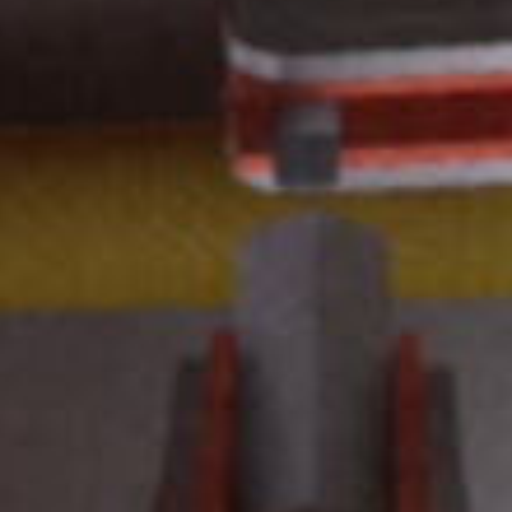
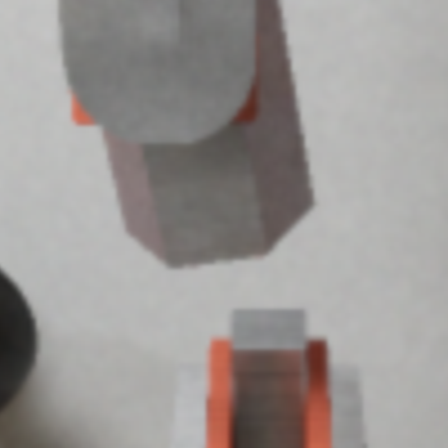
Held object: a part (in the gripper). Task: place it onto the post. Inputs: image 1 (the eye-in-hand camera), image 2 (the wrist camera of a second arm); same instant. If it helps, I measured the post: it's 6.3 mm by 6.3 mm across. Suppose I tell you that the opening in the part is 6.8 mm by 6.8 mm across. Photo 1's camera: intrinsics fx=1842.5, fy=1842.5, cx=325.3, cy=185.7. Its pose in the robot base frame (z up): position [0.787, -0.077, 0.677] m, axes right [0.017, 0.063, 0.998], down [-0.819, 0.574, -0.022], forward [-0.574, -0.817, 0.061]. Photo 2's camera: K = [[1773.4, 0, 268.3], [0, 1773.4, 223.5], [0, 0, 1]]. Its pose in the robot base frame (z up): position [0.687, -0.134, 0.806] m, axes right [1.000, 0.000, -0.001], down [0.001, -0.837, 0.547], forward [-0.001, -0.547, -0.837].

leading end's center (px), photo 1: [312, 260]
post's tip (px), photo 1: [306, 160]
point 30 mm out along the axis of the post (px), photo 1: [299, 364]
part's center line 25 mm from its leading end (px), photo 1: [313, 480]
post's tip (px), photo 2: [268, 328]
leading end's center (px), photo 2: [220, 221]
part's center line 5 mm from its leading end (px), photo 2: [209, 167]
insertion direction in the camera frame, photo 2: [0.00, 0.87, 0.49]
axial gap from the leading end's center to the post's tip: 10.8 mm
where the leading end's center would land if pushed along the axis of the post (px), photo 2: [222, 333]
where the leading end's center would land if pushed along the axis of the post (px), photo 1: [314, 193]
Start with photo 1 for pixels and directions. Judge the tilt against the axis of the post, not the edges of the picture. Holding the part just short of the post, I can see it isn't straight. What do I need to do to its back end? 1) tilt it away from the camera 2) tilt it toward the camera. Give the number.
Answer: 2
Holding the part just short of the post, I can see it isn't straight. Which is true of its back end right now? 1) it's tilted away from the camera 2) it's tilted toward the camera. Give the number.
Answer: 1
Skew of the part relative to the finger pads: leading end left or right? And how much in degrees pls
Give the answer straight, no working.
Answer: left, 1°
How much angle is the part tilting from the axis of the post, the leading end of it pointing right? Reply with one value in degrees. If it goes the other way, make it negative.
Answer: -1
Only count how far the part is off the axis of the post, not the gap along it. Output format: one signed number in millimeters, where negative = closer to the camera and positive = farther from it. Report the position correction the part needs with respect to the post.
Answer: -3.9
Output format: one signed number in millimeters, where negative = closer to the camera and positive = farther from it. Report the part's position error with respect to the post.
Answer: 3.9
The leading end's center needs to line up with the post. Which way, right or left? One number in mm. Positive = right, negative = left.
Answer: -0.9
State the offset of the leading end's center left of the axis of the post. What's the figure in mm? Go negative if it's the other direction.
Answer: -0.9
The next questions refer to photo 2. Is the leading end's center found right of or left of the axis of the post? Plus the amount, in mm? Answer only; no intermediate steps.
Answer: left, 3.9 mm
